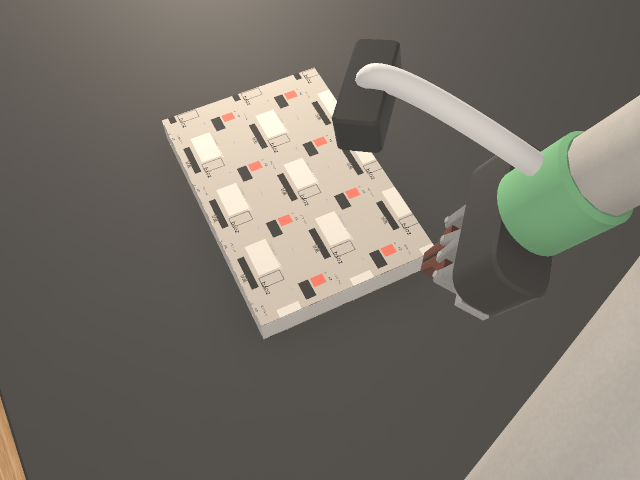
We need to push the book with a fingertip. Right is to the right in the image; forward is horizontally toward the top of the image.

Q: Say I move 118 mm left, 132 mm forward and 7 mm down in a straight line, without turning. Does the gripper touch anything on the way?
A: No
